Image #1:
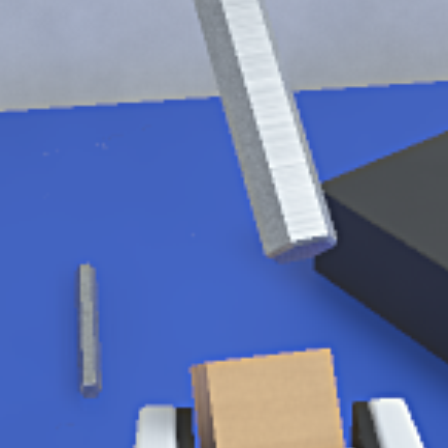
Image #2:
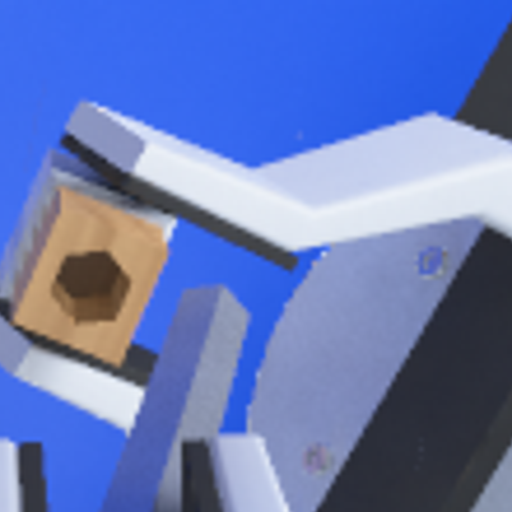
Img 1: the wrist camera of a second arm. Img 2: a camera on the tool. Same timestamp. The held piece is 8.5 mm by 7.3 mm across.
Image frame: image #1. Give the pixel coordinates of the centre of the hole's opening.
(257,357)

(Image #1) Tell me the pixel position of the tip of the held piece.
(302,252)

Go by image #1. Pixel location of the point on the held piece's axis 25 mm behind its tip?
(243,50)

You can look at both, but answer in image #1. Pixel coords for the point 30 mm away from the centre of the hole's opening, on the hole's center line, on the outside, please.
(224,105)

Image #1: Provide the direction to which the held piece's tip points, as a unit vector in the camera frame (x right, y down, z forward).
[0.23, 0.90, -0.36]

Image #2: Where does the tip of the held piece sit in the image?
(210,318)

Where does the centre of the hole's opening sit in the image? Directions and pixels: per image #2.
(90,287)

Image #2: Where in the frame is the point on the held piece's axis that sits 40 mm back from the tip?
(164,462)

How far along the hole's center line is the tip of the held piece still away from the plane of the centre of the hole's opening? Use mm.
10.4 mm

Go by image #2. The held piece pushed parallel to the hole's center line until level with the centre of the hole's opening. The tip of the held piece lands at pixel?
(200,290)

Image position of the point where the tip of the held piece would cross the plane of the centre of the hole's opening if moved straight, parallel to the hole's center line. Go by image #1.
(316,348)

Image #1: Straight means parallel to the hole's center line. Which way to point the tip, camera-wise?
Away from the camera.

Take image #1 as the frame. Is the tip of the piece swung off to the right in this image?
Yes.

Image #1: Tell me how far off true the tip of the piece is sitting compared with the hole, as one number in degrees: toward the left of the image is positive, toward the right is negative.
-8°

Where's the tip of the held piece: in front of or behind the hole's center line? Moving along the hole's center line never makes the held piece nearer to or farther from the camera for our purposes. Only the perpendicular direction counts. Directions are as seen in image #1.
In front

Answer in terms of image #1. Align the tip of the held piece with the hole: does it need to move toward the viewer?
No

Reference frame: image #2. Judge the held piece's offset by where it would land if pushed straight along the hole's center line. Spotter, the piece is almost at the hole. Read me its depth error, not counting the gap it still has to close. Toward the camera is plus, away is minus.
-3.4 mm

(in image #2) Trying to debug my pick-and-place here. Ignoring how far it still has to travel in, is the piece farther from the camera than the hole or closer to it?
Farther

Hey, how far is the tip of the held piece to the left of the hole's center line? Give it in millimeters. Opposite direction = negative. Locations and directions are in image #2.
-11.7
